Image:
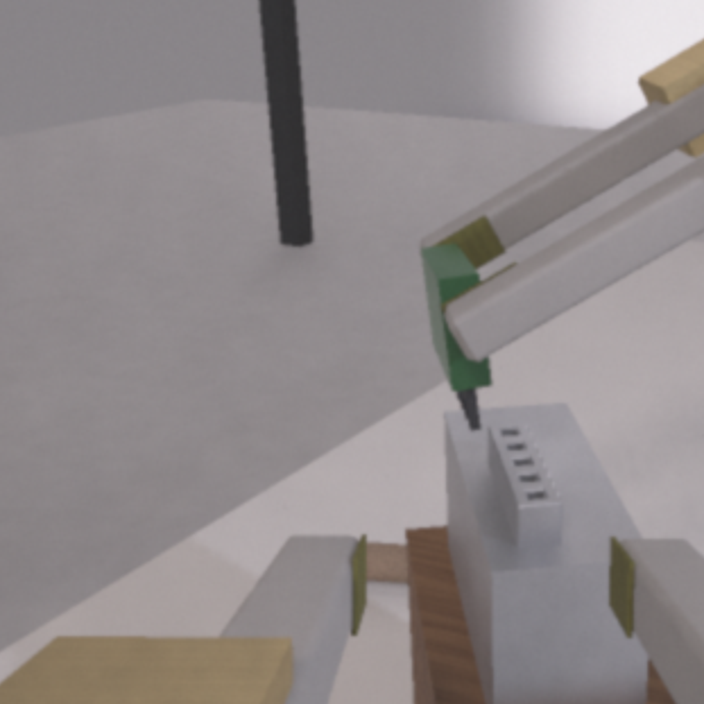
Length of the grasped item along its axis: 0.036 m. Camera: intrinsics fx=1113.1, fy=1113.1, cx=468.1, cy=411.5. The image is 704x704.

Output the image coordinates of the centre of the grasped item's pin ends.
(466, 407)

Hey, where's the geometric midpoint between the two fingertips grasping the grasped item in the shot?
(440, 297)

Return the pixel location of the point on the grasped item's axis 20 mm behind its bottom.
(456, 326)

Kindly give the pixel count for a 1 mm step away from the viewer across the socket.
2.0

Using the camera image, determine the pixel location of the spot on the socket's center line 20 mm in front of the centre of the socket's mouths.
(522, 377)

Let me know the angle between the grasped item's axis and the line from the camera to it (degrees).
72

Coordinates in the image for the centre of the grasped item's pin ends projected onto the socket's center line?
(522, 444)

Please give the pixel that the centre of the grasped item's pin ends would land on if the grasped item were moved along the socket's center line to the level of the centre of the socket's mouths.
(466, 422)

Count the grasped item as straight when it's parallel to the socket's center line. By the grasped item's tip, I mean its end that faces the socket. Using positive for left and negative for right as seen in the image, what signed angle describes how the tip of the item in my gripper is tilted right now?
-6°

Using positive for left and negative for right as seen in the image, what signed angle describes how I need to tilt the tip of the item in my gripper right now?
6°

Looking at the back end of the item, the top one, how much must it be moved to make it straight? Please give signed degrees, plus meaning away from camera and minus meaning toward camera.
-5°

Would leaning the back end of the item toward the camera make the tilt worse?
No

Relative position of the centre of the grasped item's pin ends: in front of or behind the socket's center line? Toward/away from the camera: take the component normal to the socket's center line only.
Behind

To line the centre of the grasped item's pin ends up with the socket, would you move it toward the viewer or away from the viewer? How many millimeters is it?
21 mm toward
